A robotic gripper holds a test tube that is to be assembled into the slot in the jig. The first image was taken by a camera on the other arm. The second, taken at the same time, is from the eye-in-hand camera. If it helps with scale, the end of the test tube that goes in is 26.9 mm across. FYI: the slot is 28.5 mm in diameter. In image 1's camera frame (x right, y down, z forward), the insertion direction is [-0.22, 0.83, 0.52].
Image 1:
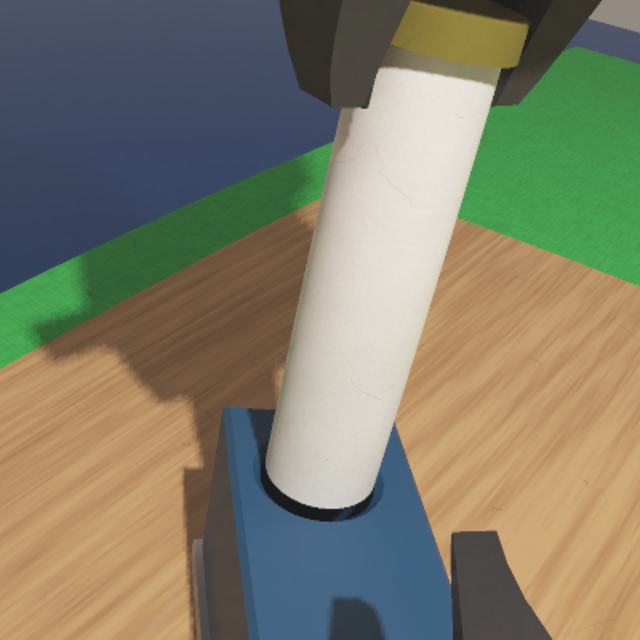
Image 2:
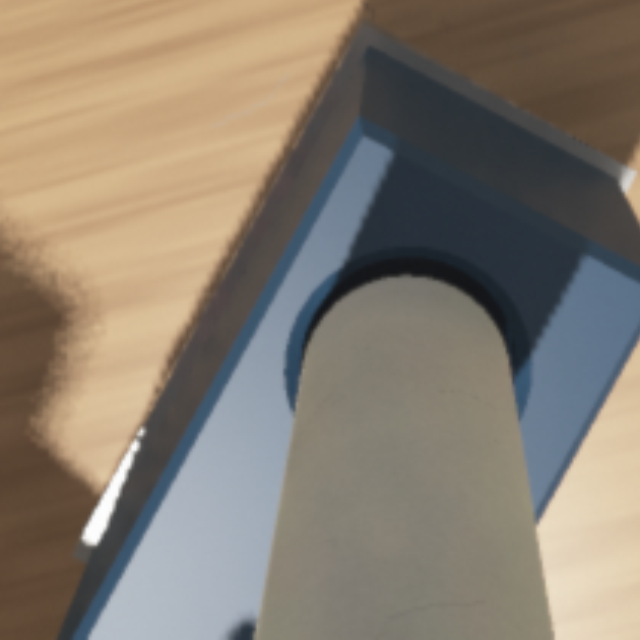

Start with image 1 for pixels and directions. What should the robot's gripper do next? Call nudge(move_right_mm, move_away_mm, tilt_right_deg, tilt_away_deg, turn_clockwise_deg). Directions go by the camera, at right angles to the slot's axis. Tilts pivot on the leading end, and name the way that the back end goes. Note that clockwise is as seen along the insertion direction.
nudge(-0.1, 0.5, 0, 0, 0)
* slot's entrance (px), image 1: (318,474)
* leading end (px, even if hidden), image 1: (319,472)
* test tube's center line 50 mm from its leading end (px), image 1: (365,295)
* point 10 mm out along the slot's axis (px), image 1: (326,443)
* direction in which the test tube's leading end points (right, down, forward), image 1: [-0.22, 0.82, 0.52]
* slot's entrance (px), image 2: (408,369)
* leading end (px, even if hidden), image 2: (406,376)
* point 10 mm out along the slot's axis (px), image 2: (408,400)
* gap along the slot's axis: 1 mm
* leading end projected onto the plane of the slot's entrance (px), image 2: (406,372)
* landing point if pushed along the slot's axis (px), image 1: (318,475)
